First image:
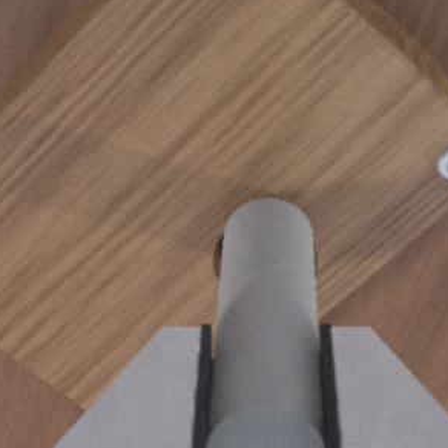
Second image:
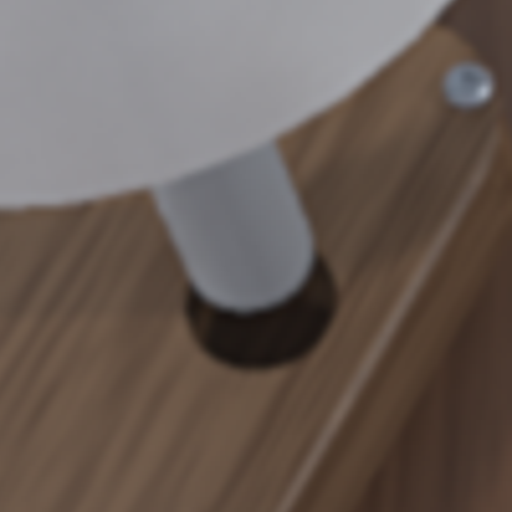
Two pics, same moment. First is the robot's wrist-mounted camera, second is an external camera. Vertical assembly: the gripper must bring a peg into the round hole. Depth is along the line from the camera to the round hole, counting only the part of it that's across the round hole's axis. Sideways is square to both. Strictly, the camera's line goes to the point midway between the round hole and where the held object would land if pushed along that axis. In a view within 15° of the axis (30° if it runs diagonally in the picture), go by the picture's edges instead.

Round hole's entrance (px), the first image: (265, 261)
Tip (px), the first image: (268, 236)
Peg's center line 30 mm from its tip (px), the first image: (266, 387)
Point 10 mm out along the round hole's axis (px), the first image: (265, 305)
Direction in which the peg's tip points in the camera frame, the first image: [0.01, -0.41, 0.91]
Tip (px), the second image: (250, 253)
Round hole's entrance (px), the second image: (261, 302)
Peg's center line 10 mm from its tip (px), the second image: (227, 200)
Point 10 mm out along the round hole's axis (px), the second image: (240, 250)
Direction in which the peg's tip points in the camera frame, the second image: [0.04, 0.39, 0.92]
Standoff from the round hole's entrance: 1.2 mm
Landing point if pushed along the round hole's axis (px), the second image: (252, 259)
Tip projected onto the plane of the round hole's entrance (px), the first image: (268, 231)
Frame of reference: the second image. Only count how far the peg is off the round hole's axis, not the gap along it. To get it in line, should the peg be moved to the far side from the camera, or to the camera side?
To the camera side, 4.6 mm.
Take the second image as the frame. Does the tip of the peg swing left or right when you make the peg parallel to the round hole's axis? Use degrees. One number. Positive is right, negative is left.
0
